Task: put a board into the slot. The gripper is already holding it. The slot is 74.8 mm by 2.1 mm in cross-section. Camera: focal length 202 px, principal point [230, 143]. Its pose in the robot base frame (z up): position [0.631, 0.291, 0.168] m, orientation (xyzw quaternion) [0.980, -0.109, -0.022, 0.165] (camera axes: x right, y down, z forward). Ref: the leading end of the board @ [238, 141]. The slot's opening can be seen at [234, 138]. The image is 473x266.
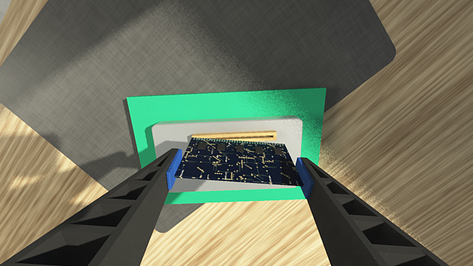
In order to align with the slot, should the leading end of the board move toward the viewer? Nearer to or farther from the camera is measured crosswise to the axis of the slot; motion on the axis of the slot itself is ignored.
No

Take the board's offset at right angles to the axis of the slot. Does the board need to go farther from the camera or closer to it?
Farther from the camera, by 7.1 mm.

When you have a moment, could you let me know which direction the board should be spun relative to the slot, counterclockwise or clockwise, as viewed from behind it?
Counterclockwise

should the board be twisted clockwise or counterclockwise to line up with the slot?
counterclockwise

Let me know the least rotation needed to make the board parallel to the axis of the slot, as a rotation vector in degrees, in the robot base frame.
[-7, 3, 0]

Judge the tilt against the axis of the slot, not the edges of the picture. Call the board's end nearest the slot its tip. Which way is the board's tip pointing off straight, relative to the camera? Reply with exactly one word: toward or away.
toward

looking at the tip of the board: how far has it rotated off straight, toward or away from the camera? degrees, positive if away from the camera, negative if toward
-8°

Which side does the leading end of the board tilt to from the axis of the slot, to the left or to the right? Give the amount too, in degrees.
1° right

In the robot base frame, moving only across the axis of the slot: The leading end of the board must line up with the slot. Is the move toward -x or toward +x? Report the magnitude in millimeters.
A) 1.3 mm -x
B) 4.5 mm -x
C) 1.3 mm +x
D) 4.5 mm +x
B

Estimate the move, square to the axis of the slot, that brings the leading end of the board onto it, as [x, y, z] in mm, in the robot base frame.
[-4.5, -6.5, 0.0]
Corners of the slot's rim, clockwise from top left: [196, 138], [272, 135], [272, 137], [196, 140]
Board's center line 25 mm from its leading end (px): [238, 157]
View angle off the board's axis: 26°
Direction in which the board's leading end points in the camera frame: [0.02, -0.45, 0.89]

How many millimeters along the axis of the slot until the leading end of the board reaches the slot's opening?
Unclear at this size: about 25 to 46 mm. A closer look would settle it.
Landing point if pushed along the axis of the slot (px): [237, 130]
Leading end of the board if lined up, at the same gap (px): [234, 149]
